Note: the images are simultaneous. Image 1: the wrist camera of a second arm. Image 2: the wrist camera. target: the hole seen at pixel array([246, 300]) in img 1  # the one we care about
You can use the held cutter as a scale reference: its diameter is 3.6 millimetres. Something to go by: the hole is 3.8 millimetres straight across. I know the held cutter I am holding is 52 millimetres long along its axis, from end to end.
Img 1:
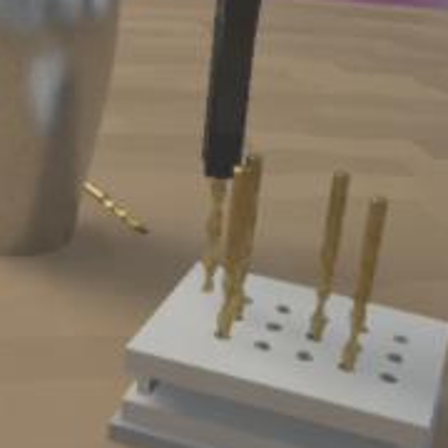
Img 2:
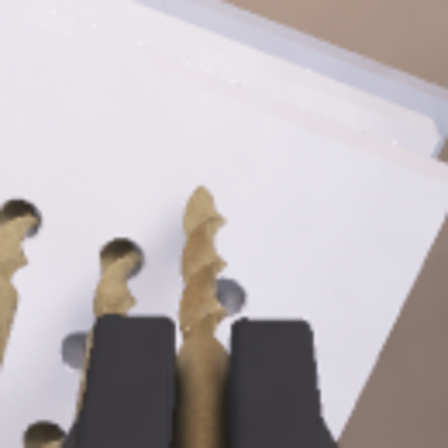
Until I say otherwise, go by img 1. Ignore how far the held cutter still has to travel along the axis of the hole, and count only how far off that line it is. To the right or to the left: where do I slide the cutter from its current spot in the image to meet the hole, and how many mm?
To the right, 9.5 mm

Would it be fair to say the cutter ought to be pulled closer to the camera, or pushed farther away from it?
pushed
